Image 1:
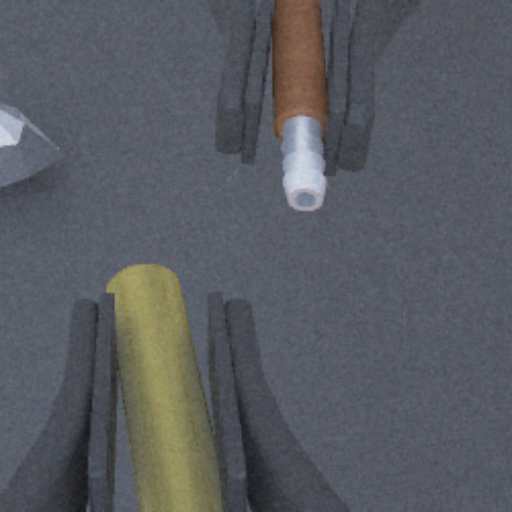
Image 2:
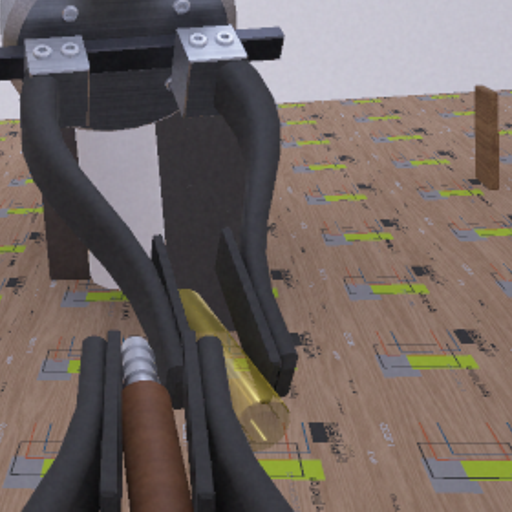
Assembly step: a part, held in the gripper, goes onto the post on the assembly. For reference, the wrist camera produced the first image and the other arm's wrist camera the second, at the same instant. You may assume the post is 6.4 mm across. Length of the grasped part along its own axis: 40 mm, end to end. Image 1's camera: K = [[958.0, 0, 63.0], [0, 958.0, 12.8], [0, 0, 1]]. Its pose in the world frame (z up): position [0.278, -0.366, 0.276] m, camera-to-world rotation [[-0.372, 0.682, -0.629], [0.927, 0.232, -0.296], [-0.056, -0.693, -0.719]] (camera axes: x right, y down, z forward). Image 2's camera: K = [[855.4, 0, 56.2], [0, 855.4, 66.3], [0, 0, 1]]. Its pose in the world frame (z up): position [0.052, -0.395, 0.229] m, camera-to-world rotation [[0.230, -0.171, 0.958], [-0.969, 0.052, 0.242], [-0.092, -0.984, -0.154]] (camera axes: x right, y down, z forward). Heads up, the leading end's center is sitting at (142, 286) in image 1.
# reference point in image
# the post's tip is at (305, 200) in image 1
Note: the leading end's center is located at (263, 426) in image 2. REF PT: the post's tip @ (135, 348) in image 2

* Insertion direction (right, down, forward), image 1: [0.16, -0.62, 0.77]
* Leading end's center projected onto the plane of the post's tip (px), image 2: (266, 435)
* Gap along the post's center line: 2.6 mm
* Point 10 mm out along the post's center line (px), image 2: (130, 317)
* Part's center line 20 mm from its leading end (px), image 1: (163, 399)
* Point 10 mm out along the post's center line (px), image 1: (308, 255)
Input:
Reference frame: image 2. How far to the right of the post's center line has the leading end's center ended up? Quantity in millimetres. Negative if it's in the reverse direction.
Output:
19.3
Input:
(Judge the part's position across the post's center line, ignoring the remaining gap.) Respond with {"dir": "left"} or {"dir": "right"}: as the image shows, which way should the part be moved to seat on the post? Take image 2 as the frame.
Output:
{"dir": "left"}
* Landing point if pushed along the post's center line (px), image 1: (143, 272)
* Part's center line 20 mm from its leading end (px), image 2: (217, 363)
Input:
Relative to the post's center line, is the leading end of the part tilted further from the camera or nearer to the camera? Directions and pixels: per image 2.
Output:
Further
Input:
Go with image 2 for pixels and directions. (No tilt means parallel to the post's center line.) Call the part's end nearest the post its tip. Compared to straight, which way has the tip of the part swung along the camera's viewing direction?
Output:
Away from the camera
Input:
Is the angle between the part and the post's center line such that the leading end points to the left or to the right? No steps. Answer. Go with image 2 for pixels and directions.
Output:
Right
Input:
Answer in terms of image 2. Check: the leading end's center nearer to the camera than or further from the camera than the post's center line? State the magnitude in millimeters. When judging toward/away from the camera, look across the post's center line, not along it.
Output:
25.2 mm further
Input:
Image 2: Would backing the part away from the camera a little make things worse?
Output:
Yes
